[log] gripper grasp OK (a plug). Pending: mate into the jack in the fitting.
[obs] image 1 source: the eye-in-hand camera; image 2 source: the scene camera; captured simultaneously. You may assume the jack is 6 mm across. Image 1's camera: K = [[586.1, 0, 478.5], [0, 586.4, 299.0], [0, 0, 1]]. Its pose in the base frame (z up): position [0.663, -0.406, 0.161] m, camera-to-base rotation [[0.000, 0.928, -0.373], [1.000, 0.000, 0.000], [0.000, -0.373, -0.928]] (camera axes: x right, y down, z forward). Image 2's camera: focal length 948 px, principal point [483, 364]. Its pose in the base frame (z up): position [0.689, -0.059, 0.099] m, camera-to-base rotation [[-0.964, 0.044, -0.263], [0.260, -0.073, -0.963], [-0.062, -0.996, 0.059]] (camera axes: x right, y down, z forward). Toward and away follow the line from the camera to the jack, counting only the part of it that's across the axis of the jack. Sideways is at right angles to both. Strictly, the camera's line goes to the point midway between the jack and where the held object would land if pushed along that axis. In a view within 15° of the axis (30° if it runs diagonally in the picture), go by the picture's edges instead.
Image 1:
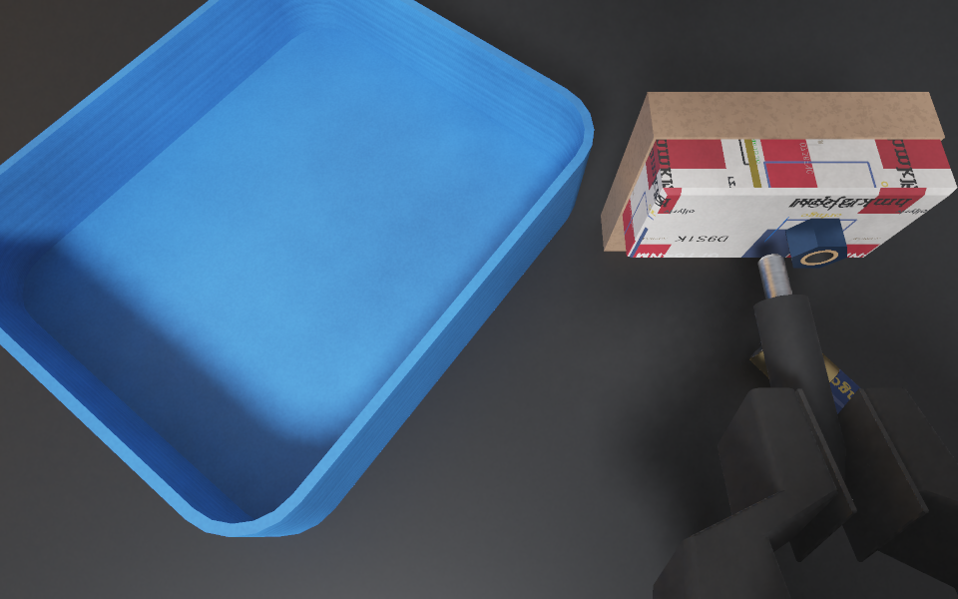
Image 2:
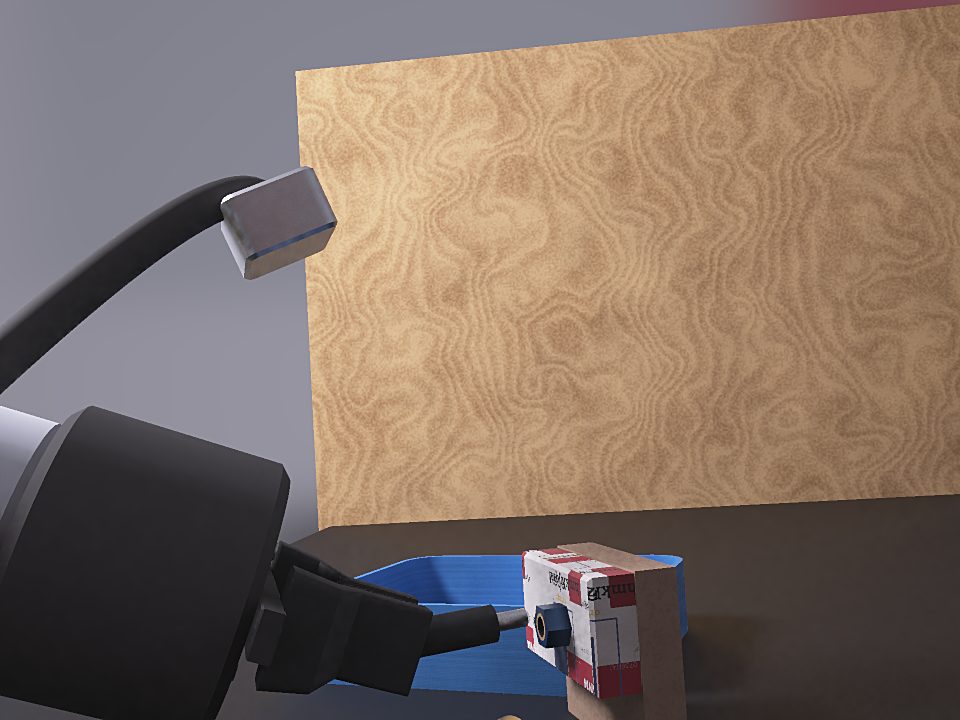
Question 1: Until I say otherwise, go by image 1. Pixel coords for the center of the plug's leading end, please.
[769, 257]
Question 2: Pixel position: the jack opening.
[819, 257]
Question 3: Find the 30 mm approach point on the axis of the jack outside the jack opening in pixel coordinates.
[849, 384]
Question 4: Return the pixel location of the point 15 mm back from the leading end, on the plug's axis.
[784, 319]
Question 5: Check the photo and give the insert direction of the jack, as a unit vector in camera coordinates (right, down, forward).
[0.00, -0.93, 0.37]
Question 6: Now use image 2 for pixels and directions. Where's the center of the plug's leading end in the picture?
[527, 616]
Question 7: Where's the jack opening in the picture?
[540, 626]
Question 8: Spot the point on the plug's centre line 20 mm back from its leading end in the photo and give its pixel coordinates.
[465, 628]
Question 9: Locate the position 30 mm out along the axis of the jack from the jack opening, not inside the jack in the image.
[440, 639]
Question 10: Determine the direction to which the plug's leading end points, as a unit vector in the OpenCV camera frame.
[0.94, -0.10, 0.32]
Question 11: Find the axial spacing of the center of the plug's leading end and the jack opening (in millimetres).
0.3 mm
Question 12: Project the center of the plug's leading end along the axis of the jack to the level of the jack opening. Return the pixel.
[528, 616]
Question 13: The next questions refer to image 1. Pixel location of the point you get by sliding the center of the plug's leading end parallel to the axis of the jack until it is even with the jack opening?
[769, 256]
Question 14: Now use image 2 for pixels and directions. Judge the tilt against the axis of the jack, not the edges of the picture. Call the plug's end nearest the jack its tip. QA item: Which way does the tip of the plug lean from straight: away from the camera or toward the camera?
The tip leans 2° away from the camera.
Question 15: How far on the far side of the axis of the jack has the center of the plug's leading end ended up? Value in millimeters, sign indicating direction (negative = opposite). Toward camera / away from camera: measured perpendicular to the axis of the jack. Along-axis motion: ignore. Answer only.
+11.4
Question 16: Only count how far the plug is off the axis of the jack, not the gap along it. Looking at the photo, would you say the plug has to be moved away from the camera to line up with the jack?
No
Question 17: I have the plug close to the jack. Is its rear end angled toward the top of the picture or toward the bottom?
Bottom
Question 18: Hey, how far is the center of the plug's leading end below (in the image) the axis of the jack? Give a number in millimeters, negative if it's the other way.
-3.4
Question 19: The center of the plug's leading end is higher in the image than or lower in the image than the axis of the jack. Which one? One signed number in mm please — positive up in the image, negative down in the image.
+3.4
